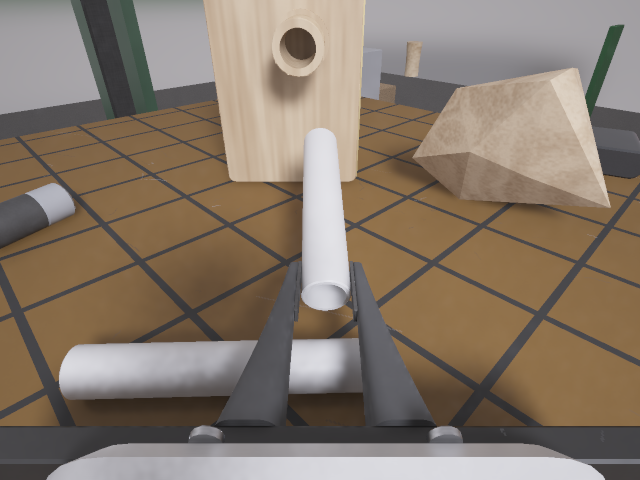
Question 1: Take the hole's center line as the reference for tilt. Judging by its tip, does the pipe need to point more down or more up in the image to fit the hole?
down

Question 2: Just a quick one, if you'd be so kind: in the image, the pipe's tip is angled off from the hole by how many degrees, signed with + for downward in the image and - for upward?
-12.4°

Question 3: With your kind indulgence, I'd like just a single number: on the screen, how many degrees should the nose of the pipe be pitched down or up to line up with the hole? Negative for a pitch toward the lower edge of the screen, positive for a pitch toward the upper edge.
-12.4°

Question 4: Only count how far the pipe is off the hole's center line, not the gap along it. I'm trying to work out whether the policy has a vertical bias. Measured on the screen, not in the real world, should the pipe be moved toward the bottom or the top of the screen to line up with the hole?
Top

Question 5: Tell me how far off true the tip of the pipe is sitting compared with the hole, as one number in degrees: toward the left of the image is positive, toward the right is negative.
1.8°

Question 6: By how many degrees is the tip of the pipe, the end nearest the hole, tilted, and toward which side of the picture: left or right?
1.8° to the left

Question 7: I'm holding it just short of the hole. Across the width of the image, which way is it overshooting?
To the right.

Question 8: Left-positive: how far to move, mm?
9 mm

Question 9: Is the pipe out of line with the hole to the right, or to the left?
right
